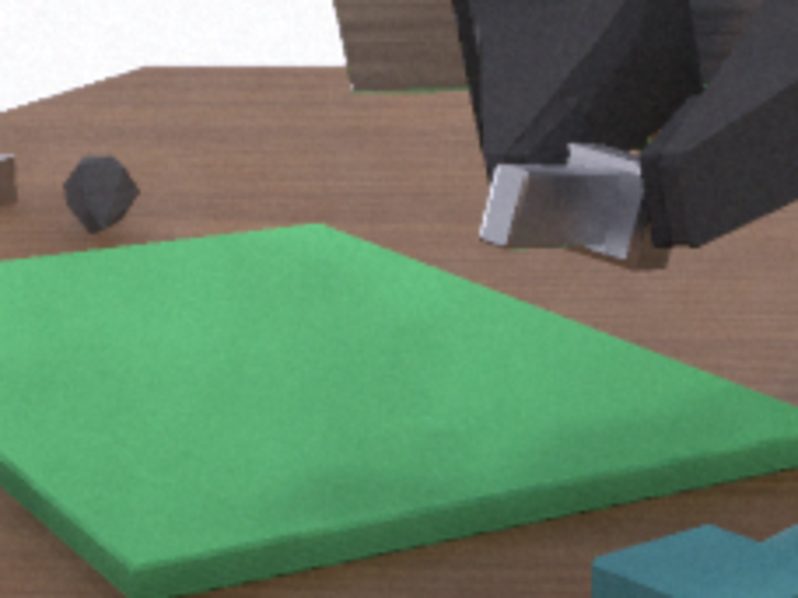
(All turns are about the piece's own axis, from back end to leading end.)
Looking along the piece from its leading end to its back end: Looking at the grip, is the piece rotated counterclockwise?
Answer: No
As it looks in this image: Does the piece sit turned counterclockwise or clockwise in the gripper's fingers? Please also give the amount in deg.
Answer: Clockwise, 15.6 degrees
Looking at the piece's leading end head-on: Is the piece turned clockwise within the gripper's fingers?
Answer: Yes
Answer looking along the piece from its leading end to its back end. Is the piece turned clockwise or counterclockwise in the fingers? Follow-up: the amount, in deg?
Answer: Clockwise, 15.6 degrees
